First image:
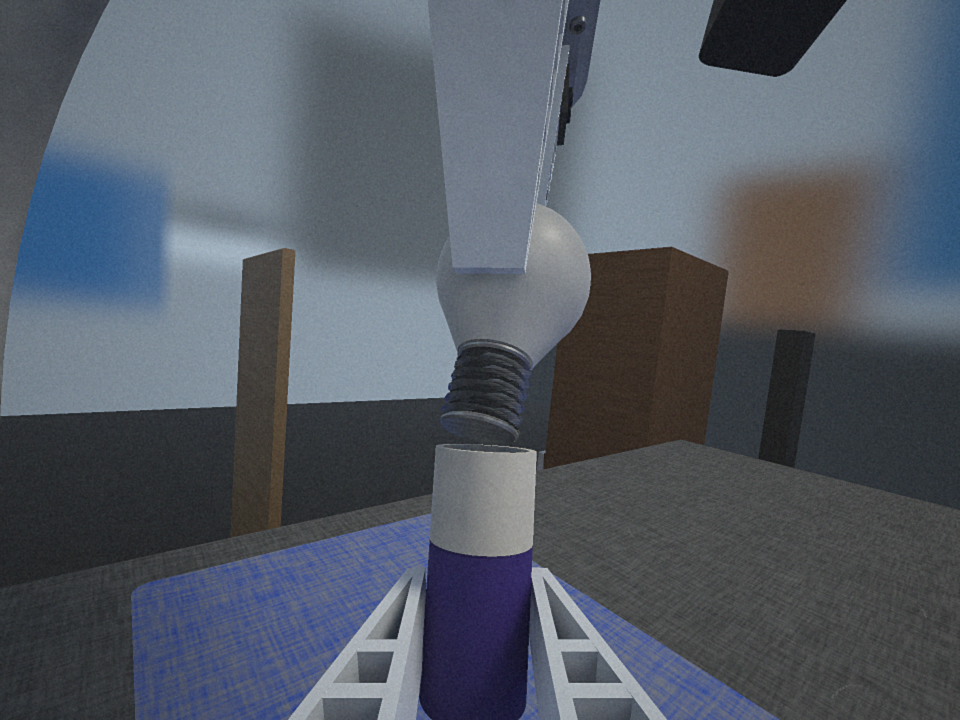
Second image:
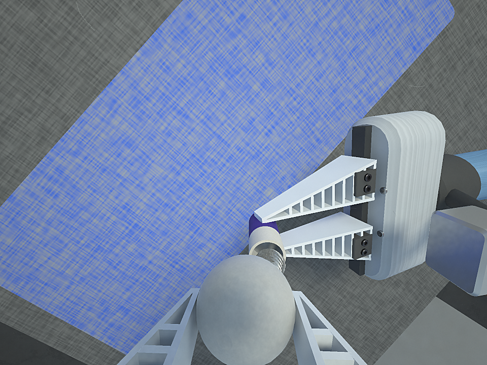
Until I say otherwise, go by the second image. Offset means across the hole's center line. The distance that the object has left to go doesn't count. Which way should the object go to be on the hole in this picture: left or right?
left

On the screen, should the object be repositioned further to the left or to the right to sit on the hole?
It should be repositioned further to the left.

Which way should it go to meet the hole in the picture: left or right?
Left

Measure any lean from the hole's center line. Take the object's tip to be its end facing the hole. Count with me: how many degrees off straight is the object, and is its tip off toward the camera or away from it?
11.0 degrees, away from the camera.

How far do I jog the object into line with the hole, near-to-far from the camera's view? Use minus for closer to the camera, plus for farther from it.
-1.9 mm

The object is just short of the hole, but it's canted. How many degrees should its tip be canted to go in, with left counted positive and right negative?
+18.0°

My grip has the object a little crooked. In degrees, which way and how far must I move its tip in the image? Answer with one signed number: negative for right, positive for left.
18.0°
